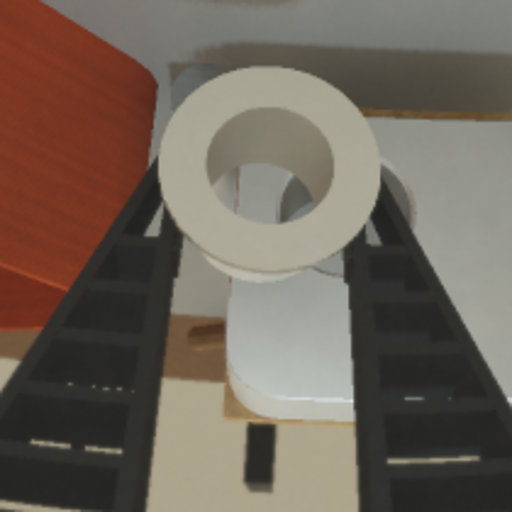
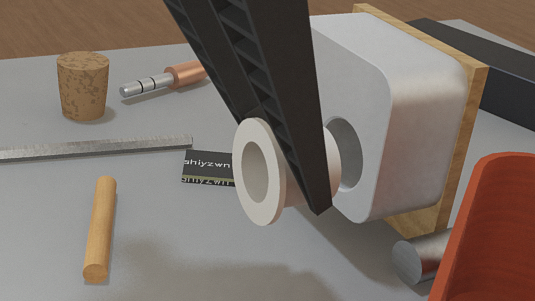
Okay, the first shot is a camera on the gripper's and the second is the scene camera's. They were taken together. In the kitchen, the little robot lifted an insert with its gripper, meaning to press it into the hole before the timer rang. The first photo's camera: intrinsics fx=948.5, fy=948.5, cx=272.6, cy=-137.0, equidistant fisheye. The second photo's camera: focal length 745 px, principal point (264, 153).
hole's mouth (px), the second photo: (339, 154)
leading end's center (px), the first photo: (260, 213)
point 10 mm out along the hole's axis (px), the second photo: (314, 158)
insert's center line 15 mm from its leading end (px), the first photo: (266, 181)
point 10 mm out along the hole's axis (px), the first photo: (351, 191)
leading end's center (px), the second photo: (320, 162)
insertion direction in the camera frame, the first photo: [-0.02, 0.64, 0.76]
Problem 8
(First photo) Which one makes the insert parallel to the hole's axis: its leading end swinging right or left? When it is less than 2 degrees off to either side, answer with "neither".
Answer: right
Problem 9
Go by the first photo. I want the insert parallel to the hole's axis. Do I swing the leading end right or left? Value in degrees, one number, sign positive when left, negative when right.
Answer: -3.3
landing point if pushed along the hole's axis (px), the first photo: (259, 247)
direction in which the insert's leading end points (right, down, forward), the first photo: [-0.08, 0.64, 0.77]
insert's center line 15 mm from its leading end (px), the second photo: (276, 169)
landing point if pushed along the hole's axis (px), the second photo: (370, 153)
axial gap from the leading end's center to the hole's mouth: 19 mm
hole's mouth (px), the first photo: (346, 210)
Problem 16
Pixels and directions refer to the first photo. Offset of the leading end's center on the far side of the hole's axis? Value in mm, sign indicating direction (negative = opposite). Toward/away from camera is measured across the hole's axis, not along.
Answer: -10
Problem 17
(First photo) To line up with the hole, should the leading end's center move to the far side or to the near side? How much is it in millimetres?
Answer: 10 mm to the far side
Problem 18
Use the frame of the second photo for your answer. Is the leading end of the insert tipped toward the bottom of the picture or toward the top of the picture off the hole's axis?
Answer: down
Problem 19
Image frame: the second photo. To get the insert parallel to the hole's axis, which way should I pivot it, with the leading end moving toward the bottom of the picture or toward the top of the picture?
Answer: up
